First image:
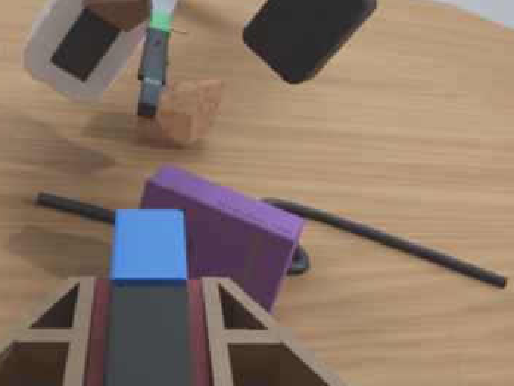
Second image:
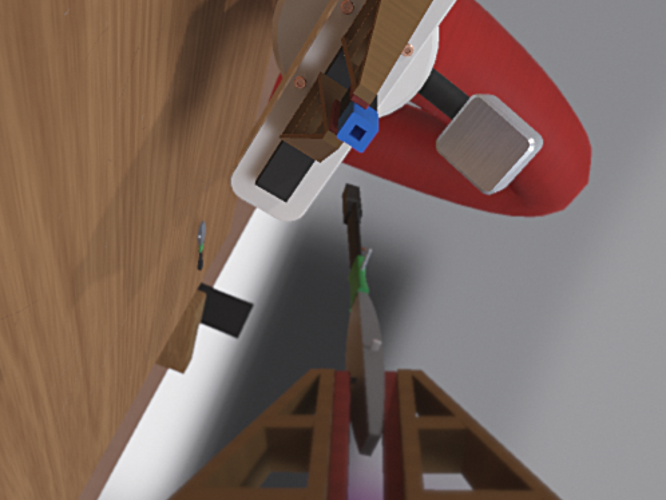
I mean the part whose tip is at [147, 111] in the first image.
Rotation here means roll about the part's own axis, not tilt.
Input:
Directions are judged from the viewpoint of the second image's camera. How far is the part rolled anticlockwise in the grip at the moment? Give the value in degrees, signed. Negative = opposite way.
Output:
-19

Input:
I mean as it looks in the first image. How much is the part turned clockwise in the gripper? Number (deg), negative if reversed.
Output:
-19
